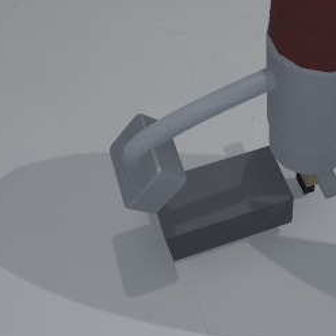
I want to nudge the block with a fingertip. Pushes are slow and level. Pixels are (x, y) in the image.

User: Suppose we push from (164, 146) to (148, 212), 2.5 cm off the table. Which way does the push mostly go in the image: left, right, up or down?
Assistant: down

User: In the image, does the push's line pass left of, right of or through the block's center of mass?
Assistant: Left of it

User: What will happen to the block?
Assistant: It slides, and turns counterclockwise by about 20° (seen from above).
